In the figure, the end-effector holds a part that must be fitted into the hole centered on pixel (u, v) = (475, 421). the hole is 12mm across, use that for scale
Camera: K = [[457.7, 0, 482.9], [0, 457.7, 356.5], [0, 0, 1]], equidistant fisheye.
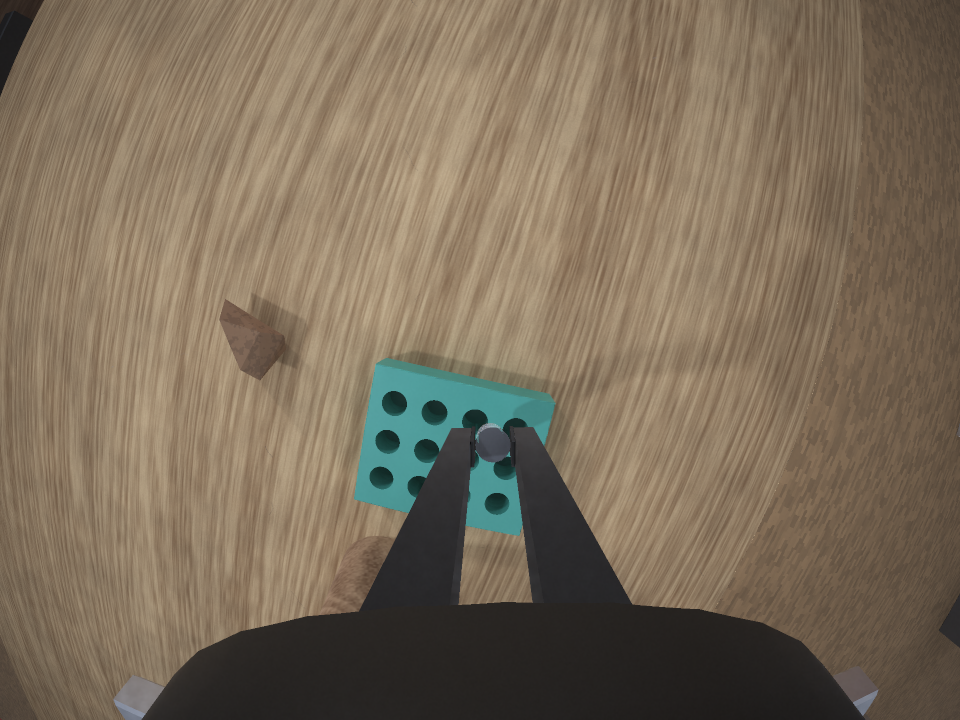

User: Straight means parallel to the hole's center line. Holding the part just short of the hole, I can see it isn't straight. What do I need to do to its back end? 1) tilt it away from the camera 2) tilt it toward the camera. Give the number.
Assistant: 1
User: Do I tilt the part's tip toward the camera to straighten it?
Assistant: Yes.
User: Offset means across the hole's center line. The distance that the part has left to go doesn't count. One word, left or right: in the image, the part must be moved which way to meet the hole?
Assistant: left
